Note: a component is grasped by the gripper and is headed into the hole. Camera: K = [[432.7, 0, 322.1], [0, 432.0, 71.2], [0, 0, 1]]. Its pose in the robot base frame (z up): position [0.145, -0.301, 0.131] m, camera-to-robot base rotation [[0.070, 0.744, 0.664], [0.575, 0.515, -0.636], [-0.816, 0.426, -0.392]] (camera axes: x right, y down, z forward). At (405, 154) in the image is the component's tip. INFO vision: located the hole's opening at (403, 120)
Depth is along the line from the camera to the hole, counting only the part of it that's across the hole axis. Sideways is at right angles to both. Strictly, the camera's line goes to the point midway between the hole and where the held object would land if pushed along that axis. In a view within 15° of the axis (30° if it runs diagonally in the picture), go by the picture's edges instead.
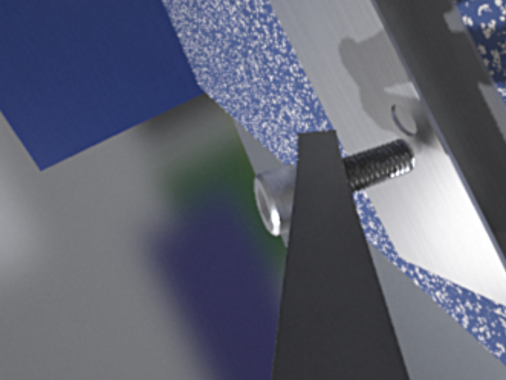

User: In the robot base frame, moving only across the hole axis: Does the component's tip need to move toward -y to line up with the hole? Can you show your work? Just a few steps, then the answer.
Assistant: Move toward the bottom of the picture ≈ -10.1 mm, along [0.49, 0.87, 0.00]
Move away from the viewer ≈ -3.9 mm, along [0.87, -0.49, 0.00]
y: -10.1 × 0.87 + -3.9 × -0.49 = -6.9 mm
=> Yes
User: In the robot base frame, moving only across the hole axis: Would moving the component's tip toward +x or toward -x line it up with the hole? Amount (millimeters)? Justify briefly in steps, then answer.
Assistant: Move toward the bottom of the picture ≈ -10.1 mm, along [0.49, 0.87, 0.00]
Move away from the viewer ≈ -3.9 mm, along [0.87, -0.49, 0.00]
x: -10.1 × 0.49 + -3.9 × 0.87 = -8.3 mm
=> 8.3 mm -x
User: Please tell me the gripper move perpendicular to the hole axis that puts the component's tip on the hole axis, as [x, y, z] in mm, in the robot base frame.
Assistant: [-8.4, -6.8, 0.0]
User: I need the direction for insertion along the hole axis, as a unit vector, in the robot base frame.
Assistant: [0.00, 0.00, -1.00]
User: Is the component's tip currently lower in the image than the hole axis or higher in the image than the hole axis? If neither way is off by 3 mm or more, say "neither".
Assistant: Lower
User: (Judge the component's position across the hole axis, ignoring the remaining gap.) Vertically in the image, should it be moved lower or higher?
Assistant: Higher
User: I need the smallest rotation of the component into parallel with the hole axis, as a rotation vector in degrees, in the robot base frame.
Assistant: [-8, 10, 0]
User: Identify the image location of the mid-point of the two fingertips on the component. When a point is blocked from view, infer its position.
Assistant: (320, 172)
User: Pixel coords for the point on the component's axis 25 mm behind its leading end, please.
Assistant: (342, 177)
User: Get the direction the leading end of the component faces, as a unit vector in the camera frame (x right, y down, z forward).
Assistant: [0.89, -0.21, 0.40]
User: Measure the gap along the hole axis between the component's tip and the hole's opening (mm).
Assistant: 4.7
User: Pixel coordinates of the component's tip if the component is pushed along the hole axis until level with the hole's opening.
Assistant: (415, 148)
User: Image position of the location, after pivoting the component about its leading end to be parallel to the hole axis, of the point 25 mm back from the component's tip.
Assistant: (347, 193)
